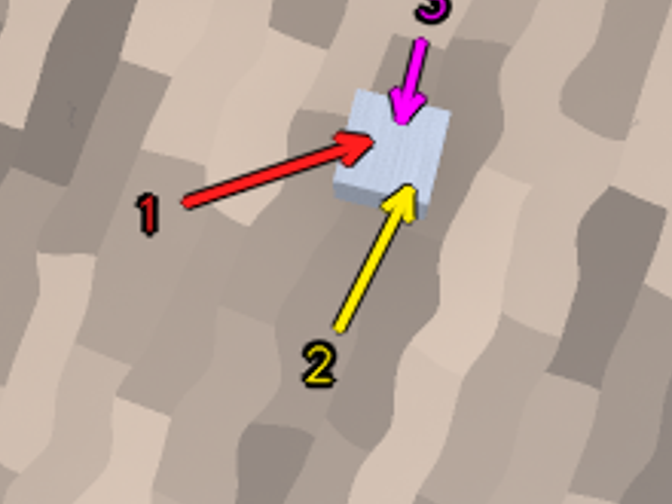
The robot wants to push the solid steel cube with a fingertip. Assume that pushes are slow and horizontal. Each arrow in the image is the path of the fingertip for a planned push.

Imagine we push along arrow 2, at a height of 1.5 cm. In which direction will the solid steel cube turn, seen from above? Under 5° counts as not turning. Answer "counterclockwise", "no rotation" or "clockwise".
counterclockwise
